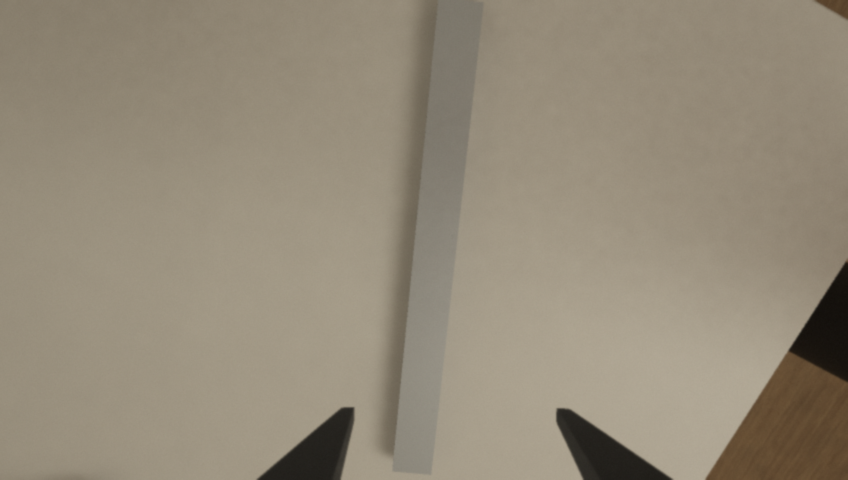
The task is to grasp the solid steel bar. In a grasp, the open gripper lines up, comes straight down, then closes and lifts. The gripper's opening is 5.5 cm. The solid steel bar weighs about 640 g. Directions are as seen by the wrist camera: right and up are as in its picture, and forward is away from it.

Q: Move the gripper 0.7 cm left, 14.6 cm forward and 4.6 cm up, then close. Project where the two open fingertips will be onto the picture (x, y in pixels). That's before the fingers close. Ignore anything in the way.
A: [378, 242] and [476, 243]

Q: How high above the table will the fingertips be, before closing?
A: 1.1 cm

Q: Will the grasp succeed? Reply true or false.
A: true
